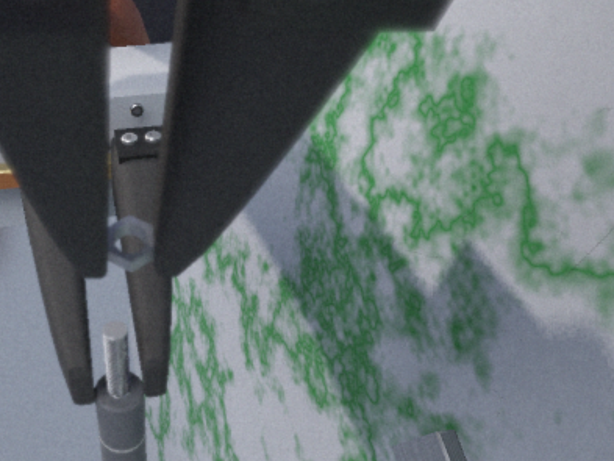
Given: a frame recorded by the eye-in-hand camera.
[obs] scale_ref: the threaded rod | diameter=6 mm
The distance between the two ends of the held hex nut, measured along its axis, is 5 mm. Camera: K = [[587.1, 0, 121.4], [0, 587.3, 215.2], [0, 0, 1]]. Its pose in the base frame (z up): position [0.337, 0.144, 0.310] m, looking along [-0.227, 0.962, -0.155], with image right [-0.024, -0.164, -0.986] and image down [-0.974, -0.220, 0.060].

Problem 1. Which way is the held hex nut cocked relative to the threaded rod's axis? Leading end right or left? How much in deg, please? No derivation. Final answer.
left, 1°
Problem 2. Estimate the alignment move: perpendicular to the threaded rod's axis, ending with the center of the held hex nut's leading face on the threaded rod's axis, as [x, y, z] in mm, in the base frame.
[-1.6, -2.7, 4.8]
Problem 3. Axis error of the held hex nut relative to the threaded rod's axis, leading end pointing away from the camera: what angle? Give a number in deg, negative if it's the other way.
23
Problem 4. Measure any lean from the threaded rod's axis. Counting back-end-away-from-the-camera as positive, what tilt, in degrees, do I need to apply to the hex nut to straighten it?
23 degrees
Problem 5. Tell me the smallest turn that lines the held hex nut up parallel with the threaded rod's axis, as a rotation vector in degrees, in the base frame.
[-1, 3, 23]
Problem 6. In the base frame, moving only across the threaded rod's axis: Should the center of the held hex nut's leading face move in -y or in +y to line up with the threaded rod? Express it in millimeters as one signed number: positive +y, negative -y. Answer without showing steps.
-2.7
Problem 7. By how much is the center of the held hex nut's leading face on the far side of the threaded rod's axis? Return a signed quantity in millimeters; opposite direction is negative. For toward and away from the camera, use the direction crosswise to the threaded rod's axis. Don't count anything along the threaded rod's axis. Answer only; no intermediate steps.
3.7
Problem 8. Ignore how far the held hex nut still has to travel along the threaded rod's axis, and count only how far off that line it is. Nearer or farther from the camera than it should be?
farther
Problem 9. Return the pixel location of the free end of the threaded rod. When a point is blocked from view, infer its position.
[115, 329]
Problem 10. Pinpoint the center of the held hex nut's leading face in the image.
[130, 249]
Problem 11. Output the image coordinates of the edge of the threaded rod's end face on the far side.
[114, 320]
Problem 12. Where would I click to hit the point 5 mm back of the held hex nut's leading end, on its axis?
[130, 238]
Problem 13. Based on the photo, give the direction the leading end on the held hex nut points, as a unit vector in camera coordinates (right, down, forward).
[0.01, 0.49, 0.87]
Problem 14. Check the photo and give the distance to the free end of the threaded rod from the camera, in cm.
13.8 cm
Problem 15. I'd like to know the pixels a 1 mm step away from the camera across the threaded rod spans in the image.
3.3
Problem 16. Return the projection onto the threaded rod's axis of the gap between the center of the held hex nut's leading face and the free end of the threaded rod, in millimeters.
20.9 mm
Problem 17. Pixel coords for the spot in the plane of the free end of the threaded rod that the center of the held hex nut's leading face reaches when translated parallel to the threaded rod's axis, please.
[133, 316]
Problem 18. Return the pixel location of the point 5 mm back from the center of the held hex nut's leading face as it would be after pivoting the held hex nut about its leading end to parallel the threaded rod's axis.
[129, 231]
